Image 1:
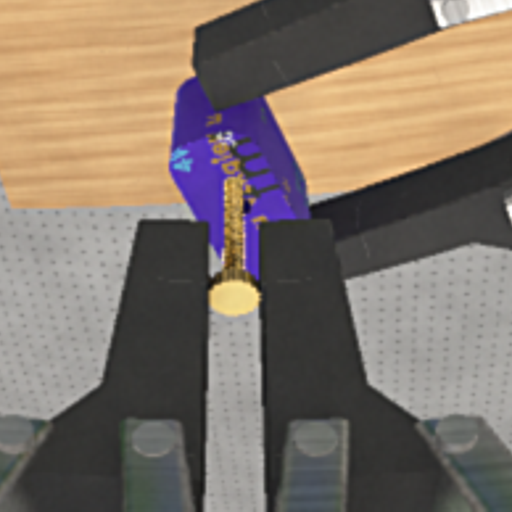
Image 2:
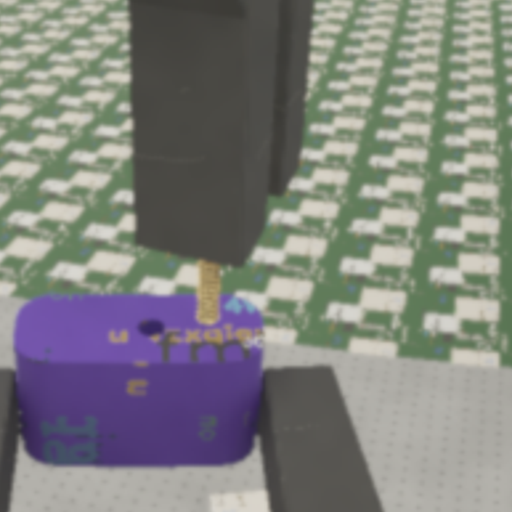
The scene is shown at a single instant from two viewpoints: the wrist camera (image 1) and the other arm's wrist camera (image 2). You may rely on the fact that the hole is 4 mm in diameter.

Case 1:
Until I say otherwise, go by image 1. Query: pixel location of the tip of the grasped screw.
(233, 182)
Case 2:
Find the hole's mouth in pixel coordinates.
(239, 207)
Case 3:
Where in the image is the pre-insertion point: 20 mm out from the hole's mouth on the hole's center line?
(240, 289)
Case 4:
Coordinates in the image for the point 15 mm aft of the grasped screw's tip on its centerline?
(233, 244)
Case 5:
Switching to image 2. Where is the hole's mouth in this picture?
(151, 327)
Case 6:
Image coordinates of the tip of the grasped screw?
(207, 319)
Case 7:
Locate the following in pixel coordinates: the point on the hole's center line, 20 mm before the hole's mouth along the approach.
(152, 204)
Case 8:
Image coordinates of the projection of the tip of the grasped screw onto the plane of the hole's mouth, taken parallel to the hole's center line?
(206, 336)
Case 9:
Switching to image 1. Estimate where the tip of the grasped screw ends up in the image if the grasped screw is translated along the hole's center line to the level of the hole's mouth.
(233, 171)
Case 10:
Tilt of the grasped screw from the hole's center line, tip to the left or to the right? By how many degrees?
0°
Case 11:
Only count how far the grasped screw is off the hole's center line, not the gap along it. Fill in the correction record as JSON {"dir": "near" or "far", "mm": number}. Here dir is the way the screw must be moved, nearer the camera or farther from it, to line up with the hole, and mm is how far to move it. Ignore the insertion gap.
{"dir": "far", "mm": 7.6}
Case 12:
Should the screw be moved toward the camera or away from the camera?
away from the camera
